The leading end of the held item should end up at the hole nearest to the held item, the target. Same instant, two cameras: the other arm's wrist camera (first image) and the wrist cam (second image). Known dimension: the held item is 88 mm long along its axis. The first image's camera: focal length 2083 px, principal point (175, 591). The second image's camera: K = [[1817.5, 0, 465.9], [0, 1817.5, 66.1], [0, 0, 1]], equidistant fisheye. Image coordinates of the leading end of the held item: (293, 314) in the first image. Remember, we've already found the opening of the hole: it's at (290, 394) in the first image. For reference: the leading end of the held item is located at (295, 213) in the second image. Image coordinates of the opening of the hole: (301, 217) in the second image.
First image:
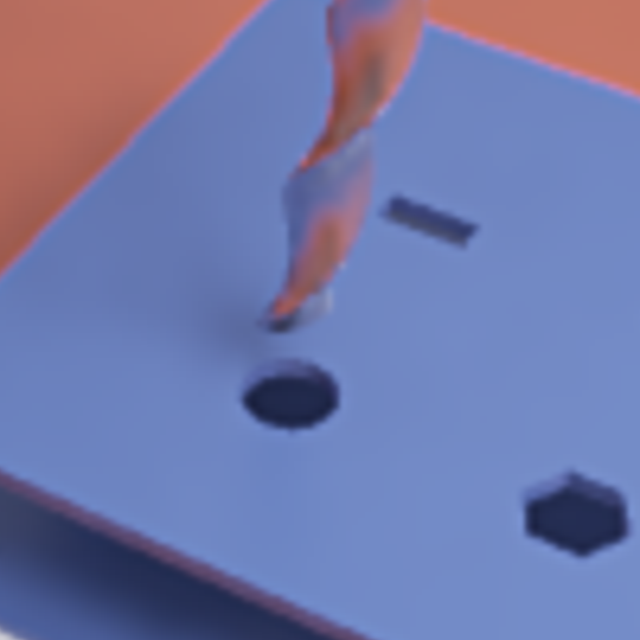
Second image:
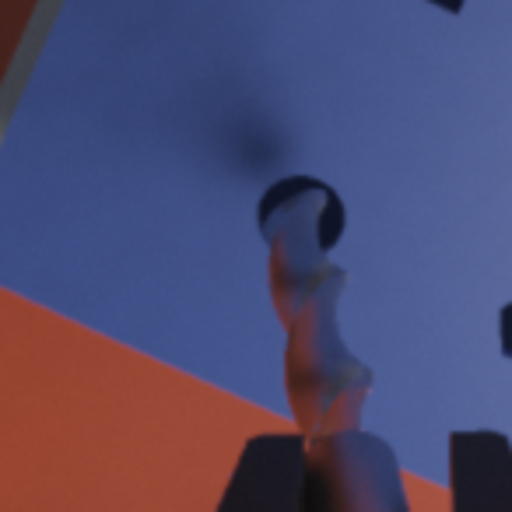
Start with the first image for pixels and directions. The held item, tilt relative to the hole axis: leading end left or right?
Left
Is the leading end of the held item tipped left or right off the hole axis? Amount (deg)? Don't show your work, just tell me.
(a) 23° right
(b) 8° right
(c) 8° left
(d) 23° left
c
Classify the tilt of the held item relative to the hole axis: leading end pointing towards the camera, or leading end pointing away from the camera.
Away
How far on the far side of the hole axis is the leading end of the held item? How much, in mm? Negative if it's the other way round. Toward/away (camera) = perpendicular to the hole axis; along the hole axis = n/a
+3.0
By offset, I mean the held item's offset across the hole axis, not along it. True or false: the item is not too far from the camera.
False
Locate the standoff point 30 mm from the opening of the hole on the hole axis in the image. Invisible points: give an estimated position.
(310, 129)
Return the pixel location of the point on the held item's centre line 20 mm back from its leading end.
(338, 152)
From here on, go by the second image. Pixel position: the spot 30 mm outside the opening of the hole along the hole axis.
(284, 329)
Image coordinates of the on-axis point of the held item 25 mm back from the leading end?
(318, 327)
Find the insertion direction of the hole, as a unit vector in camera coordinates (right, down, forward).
[-0.04, -0.25, 0.97]
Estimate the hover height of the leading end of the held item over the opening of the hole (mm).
7.1
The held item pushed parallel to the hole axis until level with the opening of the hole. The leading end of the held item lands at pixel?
(298, 191)
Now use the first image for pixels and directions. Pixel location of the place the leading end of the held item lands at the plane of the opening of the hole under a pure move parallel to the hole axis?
(289, 371)
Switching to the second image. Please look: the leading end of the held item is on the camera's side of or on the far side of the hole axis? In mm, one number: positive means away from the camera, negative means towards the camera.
-2.9
